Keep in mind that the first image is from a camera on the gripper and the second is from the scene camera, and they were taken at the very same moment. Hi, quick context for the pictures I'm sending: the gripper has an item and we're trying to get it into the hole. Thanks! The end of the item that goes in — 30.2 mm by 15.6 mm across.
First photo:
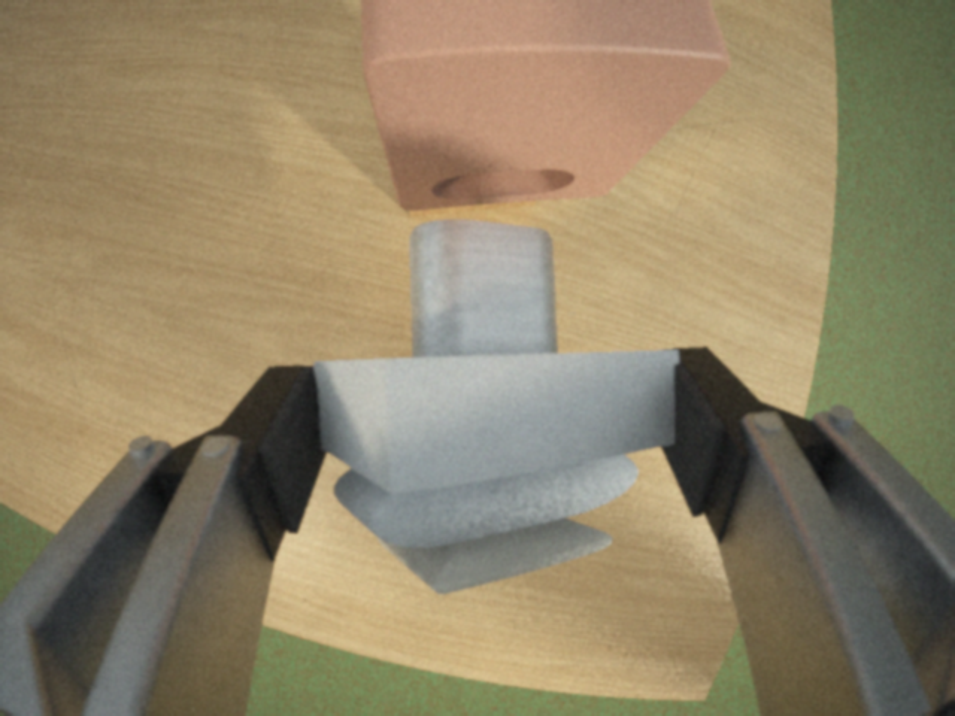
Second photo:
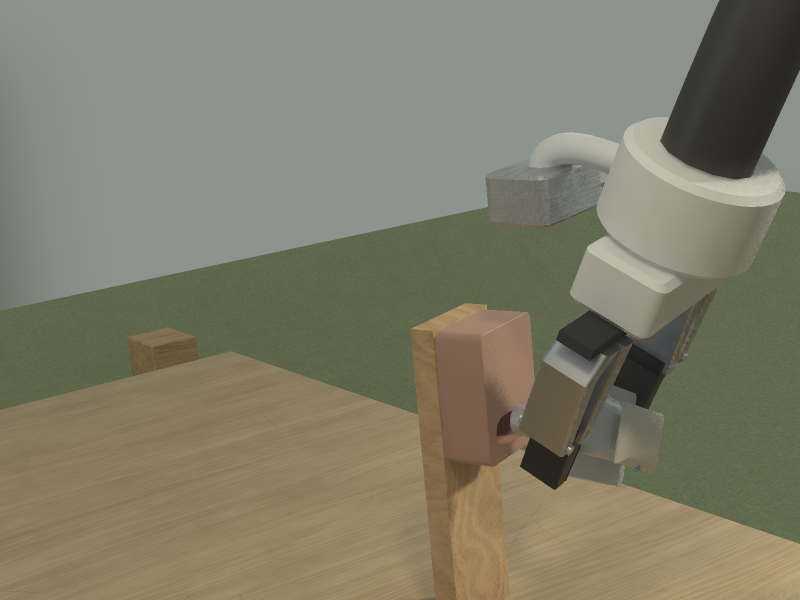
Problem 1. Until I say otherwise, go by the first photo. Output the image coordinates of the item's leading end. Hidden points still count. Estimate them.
(483, 232)
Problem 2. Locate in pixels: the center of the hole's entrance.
(503, 185)
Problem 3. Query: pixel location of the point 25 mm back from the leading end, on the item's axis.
(487, 358)
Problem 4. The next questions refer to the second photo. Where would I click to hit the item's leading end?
(525, 420)
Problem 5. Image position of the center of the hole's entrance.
(511, 426)
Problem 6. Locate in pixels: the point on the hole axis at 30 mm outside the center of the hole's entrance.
(565, 433)
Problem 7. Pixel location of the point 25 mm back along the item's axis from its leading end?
(569, 427)
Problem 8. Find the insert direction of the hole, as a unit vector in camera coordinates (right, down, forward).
[-0.83, -0.05, 0.55]
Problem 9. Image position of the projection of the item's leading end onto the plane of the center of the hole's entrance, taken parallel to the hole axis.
(504, 418)
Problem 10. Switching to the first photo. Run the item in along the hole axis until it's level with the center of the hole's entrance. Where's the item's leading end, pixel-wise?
(476, 177)
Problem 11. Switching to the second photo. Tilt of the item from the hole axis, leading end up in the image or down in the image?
up
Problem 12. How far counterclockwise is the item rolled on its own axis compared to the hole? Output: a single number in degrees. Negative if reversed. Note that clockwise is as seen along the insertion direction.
-26
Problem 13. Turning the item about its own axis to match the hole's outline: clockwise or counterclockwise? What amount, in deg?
26° counterclockwise
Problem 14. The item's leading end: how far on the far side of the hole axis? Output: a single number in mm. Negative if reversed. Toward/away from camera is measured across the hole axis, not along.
-8.1
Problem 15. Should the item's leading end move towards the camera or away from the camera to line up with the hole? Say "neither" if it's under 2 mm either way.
away
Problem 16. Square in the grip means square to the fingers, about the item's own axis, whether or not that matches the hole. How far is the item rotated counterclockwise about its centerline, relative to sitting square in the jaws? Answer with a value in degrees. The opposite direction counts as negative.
-31
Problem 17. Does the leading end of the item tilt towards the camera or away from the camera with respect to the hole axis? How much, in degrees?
4° away
